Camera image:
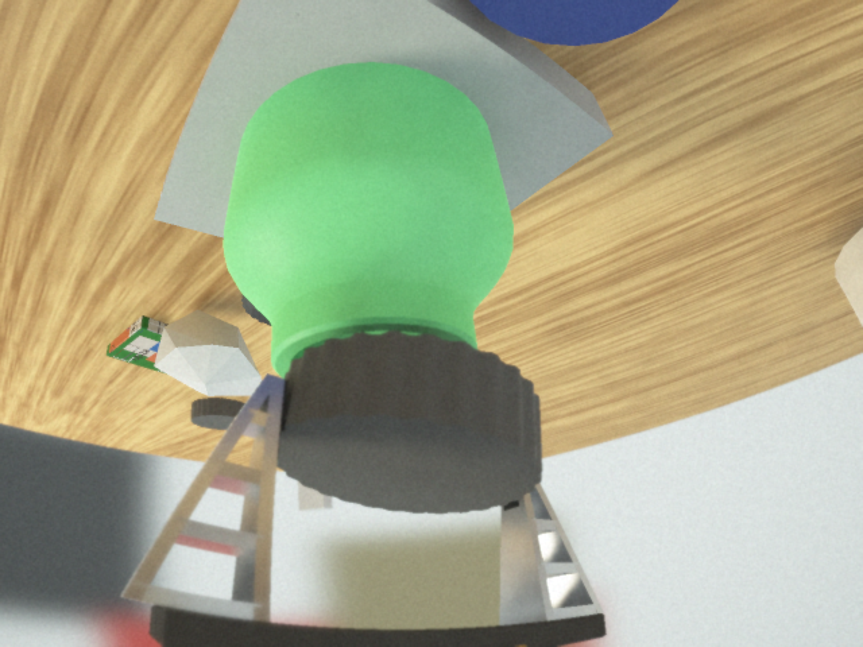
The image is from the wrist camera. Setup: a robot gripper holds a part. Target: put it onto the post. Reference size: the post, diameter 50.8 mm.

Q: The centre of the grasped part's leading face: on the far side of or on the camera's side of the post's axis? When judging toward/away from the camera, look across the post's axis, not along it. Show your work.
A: Leading end at (410, 408), post at (375, 367)
Gap along the axis ≈ 12.6 mm
Pushed straight on, it lands at (405, 356)
Its miss has a component of 8.2 px towards the camera
Scale that way ≈ 1.5 px/mm
Offset = 8.2 / 1.5 = 5.5 mm
Final answer: camera's side
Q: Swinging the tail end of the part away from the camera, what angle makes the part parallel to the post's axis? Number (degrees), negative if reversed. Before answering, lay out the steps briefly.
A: Leading end at (410, 408)
10 mm back along its center line: (405, 449)
If it were straight, that would be at (414, 451)
The difference has a component of 1.7 px towards the camera
At about 0.83 px/mm, that's 1.7 / 0.83 = 2.0 mm
Its tail end leans asin(2.0 / 10) = 12° that way, so its leading end points away from the camera
Final answer: 12
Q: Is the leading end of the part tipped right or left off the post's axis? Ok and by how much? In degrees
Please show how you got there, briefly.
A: Leading end at (410, 408)
10 mm back along its center line: (405, 449)
If it were straight, that would be at (414, 451)
The difference has a component of 8.5 px left
At about 4.61 px/mm, that's 8.5 / 4.61 = 1.8 mm
Its tail end leans asin(1.8 / 10) = 10° that way, so its leading end points right
Final answer: 10 deg right
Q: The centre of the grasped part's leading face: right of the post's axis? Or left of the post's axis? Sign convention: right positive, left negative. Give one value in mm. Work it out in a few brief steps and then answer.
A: Leading end at (410, 408), post at (375, 367)
Gap along the axis ≈ 12.6 mm
Pushed straight on, it lands at (405, 356)
Its miss has a component of 31.3 px right
Scale that way ≈ 4.18 px/mm
Offset = 31.3 / 4.18 = 7.5 mm
Final answer: 7.5
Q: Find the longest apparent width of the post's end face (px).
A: 199
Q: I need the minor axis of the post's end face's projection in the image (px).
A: 72
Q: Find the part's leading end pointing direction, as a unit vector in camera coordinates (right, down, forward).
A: [0.07, -0.79, 0.61]
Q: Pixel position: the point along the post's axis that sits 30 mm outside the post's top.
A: (384, 490)
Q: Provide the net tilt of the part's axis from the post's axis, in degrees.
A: 16
